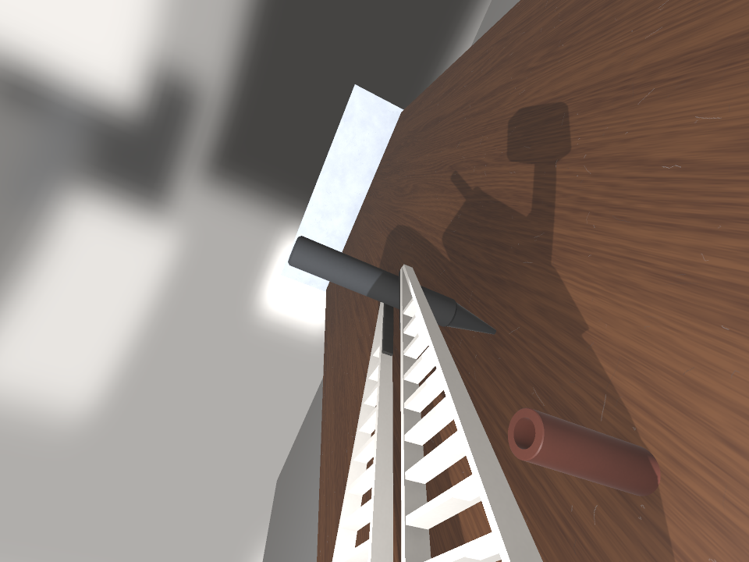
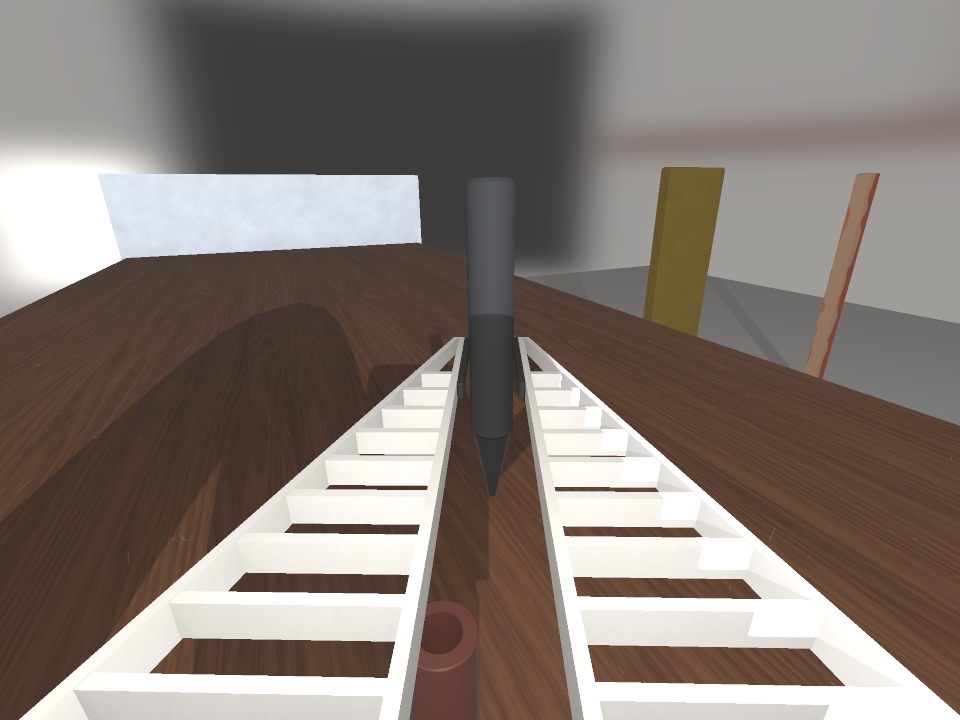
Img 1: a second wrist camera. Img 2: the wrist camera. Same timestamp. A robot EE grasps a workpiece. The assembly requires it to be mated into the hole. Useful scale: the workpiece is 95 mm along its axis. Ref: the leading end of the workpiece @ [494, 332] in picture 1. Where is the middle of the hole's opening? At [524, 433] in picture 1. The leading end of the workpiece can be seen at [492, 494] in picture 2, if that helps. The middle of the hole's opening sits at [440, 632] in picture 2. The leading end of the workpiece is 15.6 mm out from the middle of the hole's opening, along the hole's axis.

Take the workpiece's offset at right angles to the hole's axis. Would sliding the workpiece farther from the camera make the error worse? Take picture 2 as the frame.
Yes
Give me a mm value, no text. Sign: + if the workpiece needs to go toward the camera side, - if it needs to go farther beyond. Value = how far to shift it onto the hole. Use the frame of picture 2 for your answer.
36
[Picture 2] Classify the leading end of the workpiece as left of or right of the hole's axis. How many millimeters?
Right, 16 mm
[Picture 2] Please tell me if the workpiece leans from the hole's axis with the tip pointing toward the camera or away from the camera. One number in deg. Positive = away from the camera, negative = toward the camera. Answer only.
-1.7
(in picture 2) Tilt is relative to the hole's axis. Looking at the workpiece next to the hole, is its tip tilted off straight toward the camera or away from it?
Its tip is tilted off toward the camera.
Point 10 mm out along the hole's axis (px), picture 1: [503, 426]
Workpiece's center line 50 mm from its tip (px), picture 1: [394, 291]
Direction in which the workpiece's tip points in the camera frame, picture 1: [0.91, 0.37, 0.19]
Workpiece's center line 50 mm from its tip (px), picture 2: [491, 347]
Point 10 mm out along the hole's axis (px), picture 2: [438, 603]
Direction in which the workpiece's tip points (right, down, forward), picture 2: [0.02, 0.95, 0.32]
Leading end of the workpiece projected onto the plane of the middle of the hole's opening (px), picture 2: [492, 533]
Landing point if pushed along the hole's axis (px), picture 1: [522, 343]
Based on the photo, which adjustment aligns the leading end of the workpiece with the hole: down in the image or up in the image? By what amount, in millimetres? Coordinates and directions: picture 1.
Down, 36 mm
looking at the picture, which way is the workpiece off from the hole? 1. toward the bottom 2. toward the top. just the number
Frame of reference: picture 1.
2
